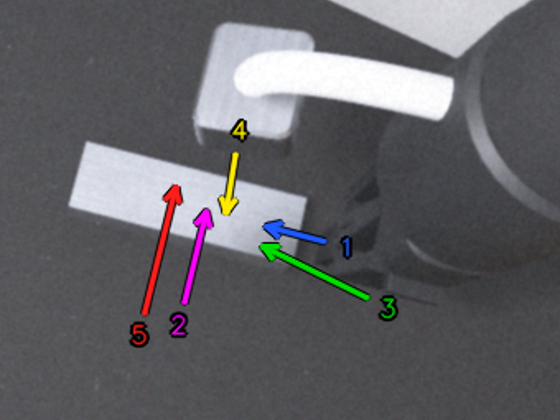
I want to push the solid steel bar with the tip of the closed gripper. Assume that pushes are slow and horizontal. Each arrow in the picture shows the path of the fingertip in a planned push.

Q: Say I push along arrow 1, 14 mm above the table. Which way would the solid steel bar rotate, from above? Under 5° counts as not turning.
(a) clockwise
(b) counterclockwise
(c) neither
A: c
